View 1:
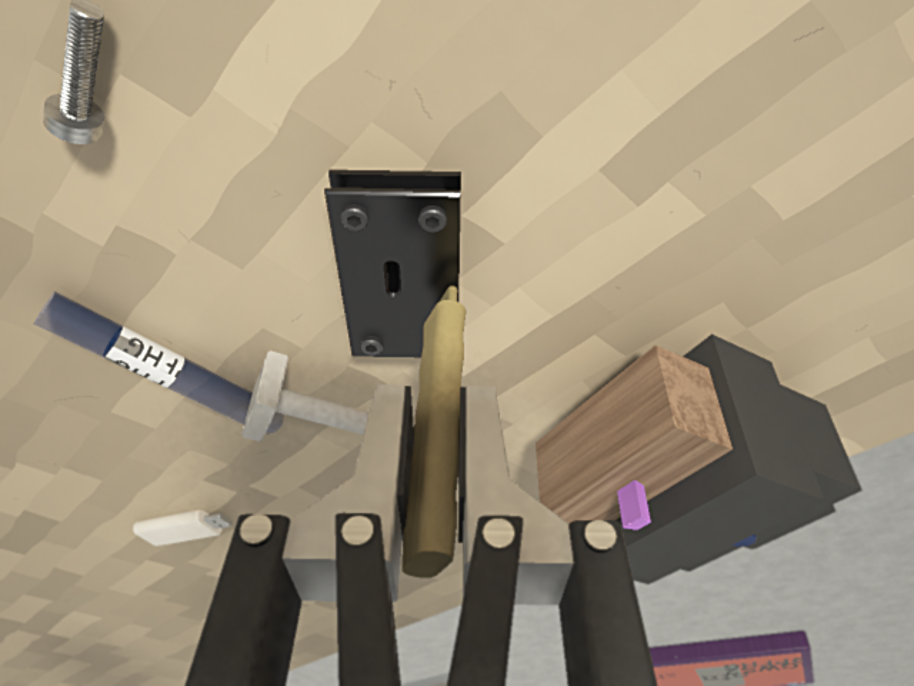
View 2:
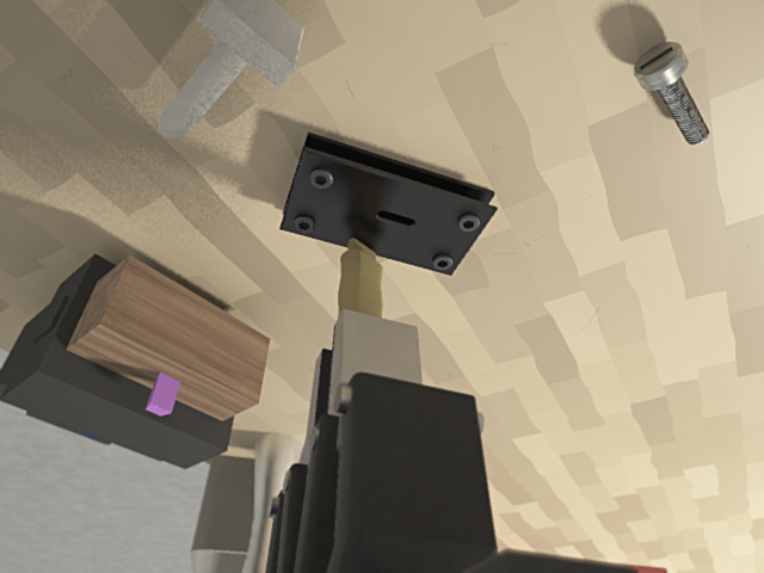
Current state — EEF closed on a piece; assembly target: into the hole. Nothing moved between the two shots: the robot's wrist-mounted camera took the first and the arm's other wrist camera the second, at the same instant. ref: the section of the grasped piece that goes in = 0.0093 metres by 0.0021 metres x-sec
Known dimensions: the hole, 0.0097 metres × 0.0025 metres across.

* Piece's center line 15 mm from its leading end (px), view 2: (361, 289)

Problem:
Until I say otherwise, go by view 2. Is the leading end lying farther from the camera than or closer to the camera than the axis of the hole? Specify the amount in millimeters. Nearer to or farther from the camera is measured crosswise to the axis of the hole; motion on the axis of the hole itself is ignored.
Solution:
9 mm farther

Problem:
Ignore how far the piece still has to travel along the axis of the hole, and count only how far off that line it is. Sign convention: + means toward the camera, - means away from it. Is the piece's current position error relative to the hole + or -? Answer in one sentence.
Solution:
The error is -.
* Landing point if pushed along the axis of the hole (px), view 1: (446, 296)

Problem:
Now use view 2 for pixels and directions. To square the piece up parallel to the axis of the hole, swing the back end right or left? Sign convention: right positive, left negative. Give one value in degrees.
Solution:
-1
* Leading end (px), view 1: (446, 299)
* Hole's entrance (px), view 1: (392, 279)
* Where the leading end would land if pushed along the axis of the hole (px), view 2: (362, 245)
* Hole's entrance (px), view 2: (396, 219)
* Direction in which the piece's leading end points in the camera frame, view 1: [0.04, -0.75, 0.66]
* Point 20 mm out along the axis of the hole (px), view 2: (396, 277)
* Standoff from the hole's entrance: 1 mm

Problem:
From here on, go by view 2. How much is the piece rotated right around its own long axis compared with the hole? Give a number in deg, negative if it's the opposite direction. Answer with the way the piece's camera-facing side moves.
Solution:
+24

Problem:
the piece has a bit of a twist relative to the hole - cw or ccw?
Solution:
cw

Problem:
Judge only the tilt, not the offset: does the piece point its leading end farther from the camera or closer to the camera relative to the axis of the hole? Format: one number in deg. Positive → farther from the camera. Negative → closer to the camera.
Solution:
+1
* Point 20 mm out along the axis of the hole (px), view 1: (384, 348)
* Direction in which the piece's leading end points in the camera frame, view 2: [0.00, -0.74, 0.67]

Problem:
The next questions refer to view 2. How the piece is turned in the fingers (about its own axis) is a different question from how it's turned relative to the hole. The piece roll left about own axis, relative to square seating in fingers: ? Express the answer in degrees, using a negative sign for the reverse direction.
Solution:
-24
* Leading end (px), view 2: (362, 247)

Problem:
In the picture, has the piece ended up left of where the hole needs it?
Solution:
Yes
